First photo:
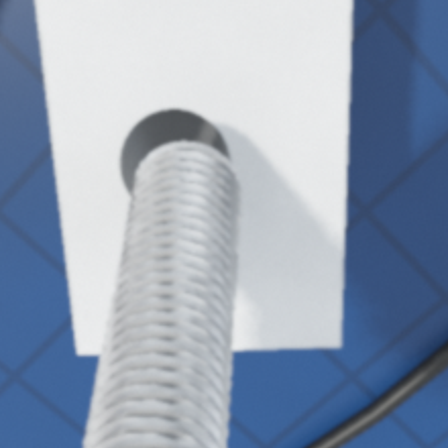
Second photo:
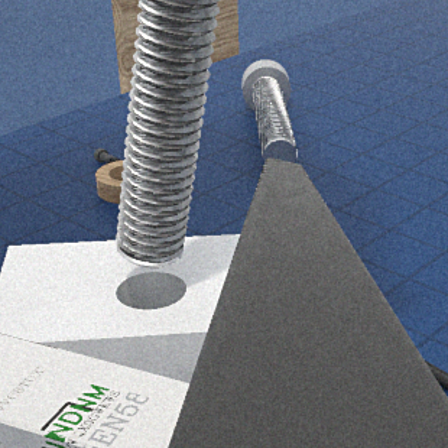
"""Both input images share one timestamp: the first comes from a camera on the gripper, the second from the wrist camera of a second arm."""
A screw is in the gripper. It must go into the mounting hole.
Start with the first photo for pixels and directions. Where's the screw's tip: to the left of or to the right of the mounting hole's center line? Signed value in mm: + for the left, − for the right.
-2.6

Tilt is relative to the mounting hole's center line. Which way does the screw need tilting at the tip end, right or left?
Left

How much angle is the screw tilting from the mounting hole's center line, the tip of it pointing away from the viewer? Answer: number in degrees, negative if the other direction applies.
-10.7

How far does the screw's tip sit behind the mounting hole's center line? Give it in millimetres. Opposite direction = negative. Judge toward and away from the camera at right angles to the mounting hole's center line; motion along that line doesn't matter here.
+0.1

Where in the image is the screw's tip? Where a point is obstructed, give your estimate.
[187, 191]

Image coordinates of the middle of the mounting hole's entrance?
[175, 166]

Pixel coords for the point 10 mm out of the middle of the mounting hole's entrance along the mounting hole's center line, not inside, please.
[173, 185]

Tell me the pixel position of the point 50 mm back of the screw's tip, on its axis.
[165, 368]

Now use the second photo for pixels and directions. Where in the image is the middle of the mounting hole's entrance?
[151, 290]

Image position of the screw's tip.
[149, 250]

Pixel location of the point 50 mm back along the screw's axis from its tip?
[169, 89]

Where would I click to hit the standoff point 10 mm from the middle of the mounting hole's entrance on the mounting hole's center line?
[148, 261]

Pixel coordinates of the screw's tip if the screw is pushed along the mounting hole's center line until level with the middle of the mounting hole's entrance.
[152, 285]

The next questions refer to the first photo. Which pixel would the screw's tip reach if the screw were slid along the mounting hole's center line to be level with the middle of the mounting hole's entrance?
[188, 167]
